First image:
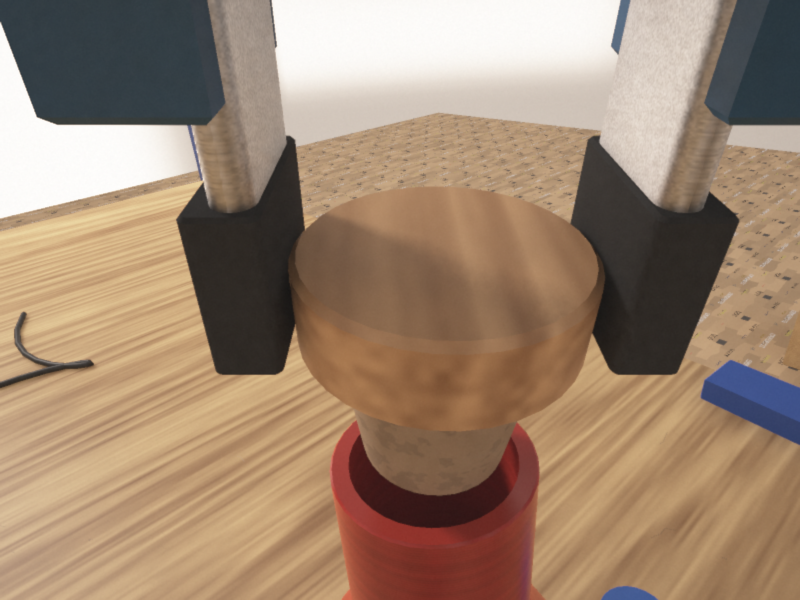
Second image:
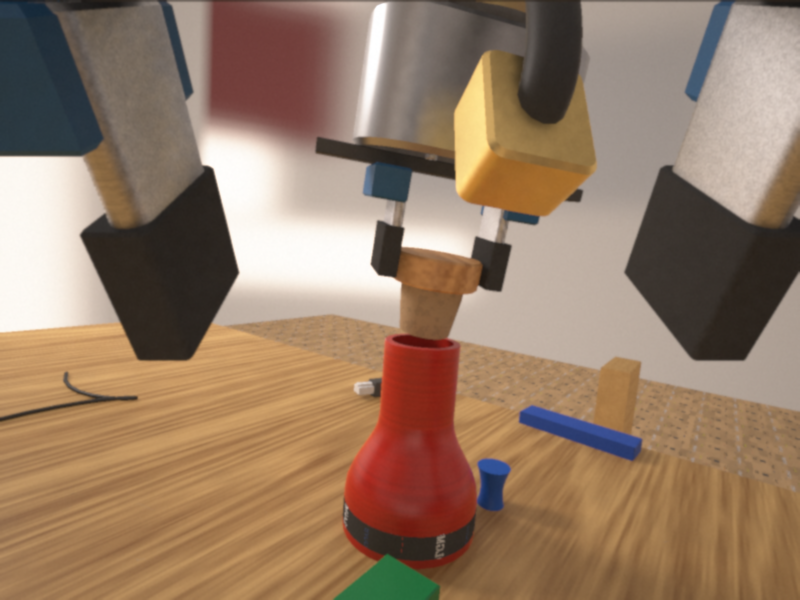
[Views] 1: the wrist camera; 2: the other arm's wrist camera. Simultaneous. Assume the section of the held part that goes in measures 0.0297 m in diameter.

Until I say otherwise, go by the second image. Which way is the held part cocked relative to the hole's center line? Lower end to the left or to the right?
left

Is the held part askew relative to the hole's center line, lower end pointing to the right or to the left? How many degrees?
left, 6°

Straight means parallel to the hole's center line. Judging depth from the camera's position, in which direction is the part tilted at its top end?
Toward the camera's position

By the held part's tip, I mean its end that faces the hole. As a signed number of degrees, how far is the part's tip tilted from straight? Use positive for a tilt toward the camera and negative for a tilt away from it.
-6°
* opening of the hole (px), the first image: (432,456)
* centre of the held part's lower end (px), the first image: (433,434)
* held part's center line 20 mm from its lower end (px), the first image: (438,346)
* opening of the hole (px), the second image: (422,341)
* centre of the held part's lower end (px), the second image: (424,330)
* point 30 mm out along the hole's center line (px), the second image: (427,279)
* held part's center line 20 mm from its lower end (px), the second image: (431,291)
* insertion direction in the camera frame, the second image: [-0.07, 0.99, 0.12]
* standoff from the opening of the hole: 5.1 mm
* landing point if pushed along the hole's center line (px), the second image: (423,341)
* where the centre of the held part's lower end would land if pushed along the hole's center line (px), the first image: (434,456)

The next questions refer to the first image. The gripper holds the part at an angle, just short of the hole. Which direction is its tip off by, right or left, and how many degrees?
Left, 4 degrees

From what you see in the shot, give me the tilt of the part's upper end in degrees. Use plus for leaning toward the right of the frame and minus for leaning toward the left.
4°
